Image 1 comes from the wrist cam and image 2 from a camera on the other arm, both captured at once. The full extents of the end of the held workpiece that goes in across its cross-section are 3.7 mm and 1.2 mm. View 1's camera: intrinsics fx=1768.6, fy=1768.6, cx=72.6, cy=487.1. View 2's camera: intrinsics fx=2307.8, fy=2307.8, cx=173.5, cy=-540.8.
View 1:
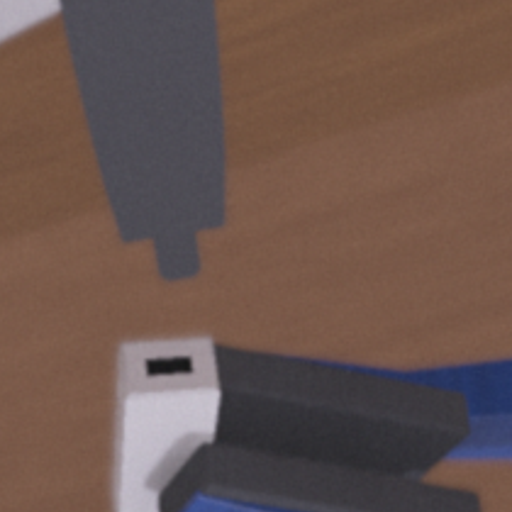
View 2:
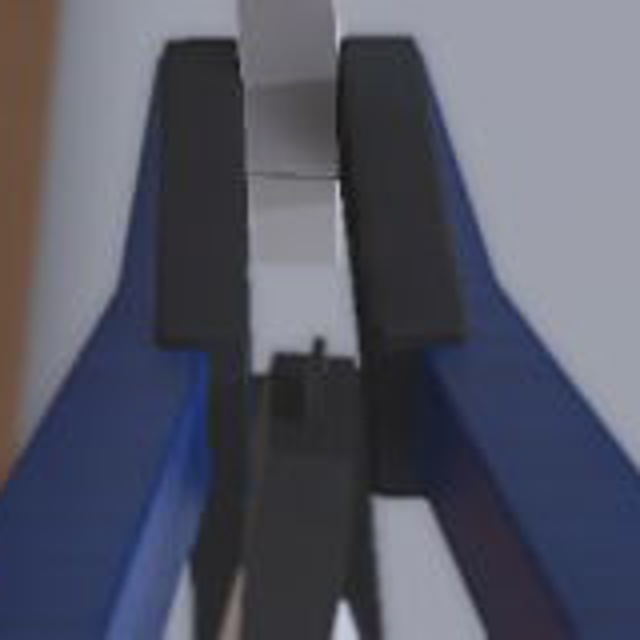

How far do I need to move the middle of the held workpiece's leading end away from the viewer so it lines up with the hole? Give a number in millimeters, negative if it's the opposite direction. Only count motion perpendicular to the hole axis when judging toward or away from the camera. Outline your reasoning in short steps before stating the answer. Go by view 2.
View 2: leading end at [320, 350], hole at [296, 216]
View 1: leading end at [180, 276], hole at [169, 366]
Let g be the gap along the axis, d the offset away from view 2's camera, and s the offset to the right in view 2
s ≈ 1.5 mm
In view 2 it looks 10.0 mm out along the axis: 0.58 g - 0.81 d + 0.01 s = 10.0
In view 1 it looks 0.3 mm across the axis (right is positive): -0.99 d + 0.13 s = 0.3
Solving: g = 17.1 mm, d = -0.1 mm
Answer: +0.1
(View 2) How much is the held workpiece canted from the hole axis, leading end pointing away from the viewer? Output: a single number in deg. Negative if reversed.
-8
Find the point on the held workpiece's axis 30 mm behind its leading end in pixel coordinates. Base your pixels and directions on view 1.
[140, 18]
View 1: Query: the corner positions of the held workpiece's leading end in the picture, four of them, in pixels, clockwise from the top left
[166, 274], [193, 270], [194, 277], [167, 282]
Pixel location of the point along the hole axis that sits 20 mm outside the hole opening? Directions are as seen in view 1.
[180, 242]
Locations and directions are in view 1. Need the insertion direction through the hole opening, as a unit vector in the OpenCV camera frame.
[0.00, 0.47, 0.88]
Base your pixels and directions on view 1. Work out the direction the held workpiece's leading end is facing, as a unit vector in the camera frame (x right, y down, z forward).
[0.15, 0.52, 0.84]
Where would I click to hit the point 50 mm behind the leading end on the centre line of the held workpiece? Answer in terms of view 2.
[287, 584]
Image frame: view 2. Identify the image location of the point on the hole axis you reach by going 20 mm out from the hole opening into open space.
[301, 371]
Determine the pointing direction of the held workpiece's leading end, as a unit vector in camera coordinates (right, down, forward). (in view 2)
[0.02, -0.71, -0.70]
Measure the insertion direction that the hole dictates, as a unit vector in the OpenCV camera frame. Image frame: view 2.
[-0.05, -0.80, -0.59]
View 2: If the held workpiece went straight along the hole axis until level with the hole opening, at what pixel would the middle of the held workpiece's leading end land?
[316, 217]
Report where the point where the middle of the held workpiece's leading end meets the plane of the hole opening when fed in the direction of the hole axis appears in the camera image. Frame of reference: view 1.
[171, 379]
